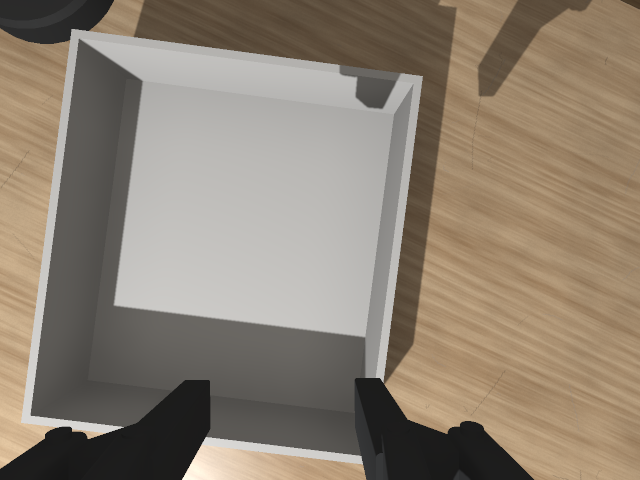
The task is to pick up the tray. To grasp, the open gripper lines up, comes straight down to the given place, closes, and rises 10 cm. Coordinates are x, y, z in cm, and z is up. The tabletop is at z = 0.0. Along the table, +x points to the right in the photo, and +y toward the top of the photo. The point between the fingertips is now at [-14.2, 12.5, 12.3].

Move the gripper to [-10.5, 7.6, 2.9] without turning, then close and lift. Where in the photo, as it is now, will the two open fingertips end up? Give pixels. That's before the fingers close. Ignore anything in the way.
[327, 422] and [406, 421]

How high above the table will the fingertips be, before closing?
2.9 cm

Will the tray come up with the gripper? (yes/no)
no
